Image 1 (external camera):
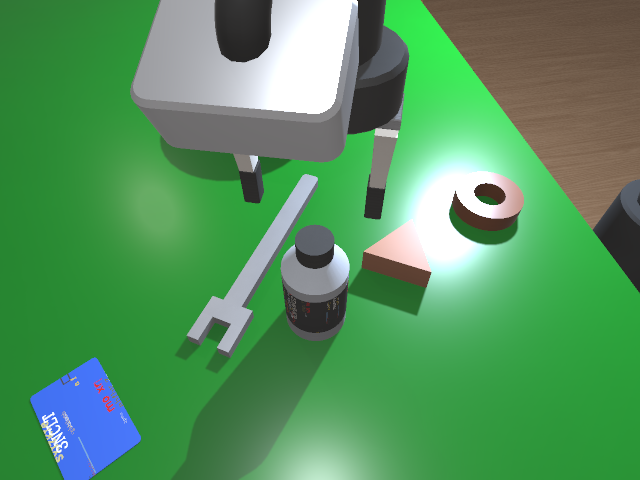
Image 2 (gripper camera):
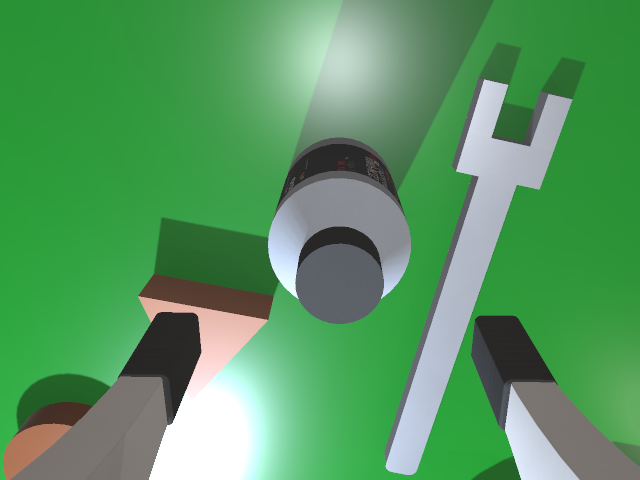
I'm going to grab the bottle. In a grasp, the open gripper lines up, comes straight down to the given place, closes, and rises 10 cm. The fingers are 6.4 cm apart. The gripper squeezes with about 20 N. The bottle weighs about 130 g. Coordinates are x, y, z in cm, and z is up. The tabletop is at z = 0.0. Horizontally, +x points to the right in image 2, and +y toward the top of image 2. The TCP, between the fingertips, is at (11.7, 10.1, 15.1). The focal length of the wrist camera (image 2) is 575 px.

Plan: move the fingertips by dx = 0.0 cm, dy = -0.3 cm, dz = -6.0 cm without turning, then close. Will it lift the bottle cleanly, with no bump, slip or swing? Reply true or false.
true
